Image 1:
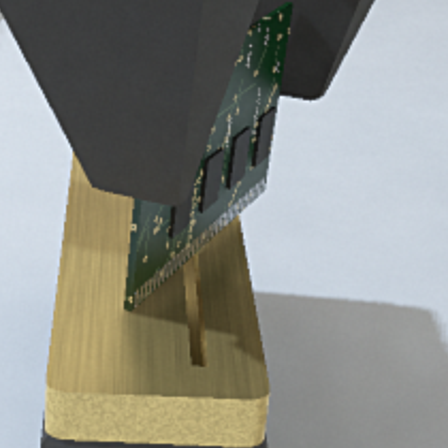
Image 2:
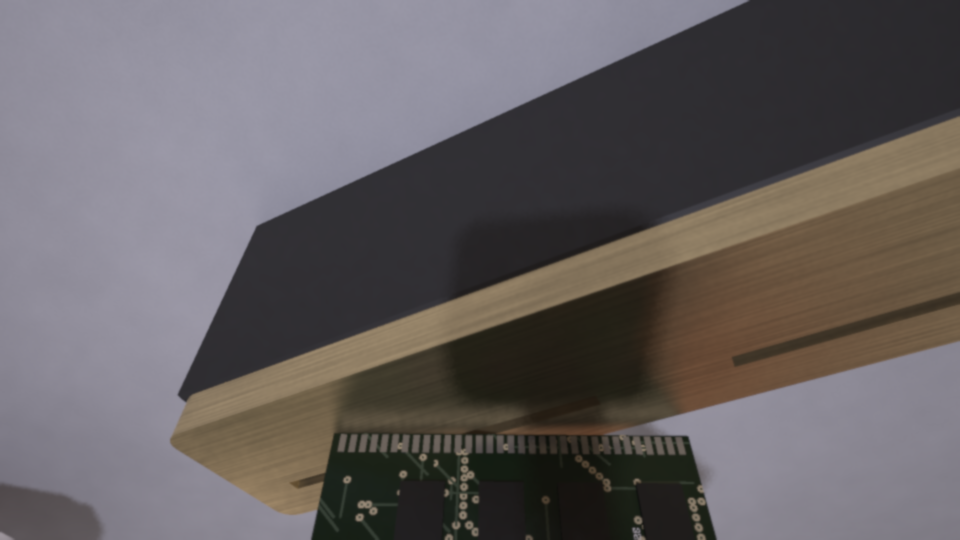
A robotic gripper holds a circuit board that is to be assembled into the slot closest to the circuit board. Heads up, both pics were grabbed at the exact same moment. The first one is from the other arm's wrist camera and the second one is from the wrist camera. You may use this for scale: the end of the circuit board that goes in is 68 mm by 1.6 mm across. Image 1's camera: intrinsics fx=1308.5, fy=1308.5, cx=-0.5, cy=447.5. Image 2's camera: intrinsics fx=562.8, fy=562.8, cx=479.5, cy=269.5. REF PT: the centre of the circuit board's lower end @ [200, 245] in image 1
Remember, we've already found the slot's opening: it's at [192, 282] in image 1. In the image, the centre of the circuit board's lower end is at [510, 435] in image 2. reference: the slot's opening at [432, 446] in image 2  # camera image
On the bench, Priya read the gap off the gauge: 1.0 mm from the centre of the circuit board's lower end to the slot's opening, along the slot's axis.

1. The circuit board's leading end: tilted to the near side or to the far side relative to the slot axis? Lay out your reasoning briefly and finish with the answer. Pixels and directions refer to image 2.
If it were straight, the circuit board would be seen about 58° from end-on
It's seen about 61° from end-on
Its rear end leans 61 - 58 = 3° to the far side, so its leading end points to the near side
=> near side
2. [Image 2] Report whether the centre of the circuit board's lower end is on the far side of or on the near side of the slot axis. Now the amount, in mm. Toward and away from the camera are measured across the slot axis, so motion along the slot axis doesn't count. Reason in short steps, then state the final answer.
Image 2: leading end at [510, 435], slot at [432, 446]
Image 1: leading end at [200, 245], slot at [192, 282]
Let g be the gap along the axis, d the offset away from image 2's camera, and s the offset to the right in image 2
s ≈ 15.3 mm
In image 2 it looks -2.5 mm out along the axis: 0.86 g + 0.51 d - 0.04 s = -2.5
In image 1 it looks 1.0 mm across the axis (right is positive): 0.92 d + 0.39 s = 1.0
Solving: g = 1.0 mm, d = -5.4 mm
=> 5.4 mm to the near side
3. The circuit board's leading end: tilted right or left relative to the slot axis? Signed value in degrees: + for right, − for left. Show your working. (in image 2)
Leading end at [510, 435]
10 mm back along its center line: [511, 486]
If it were straight, that would be at [513, 485]
The difference has a component of 1.2 px left
At about 5.54 px/mm, that's 1.2 / 5.54 = 0.2 mm
Its rear end leans asin(0.2 / 10) = 1° that way, so its leading end points right
=> +1
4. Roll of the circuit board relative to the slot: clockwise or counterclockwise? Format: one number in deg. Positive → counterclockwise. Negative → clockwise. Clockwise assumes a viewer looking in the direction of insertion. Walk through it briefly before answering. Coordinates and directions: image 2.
Across its leading end, its midline runs from [341, 434] to [680, 437]
Matched to the slot, that would run from [369, 468] to [681, 395]
So it's rolled about 26° clockwise
=> -26
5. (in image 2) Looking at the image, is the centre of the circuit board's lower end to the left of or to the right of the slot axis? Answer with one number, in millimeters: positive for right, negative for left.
+15.3
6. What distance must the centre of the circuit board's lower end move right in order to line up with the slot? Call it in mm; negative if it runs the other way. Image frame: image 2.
-15.3
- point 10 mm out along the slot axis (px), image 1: [196, 235]
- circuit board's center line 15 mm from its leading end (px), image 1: [208, 177]
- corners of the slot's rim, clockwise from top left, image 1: [179, 215], [193, 216], [208, 366], [191, 366]
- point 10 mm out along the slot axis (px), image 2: [429, 494]
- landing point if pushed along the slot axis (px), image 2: [510, 431]
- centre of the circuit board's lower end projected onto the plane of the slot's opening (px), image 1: [200, 250]
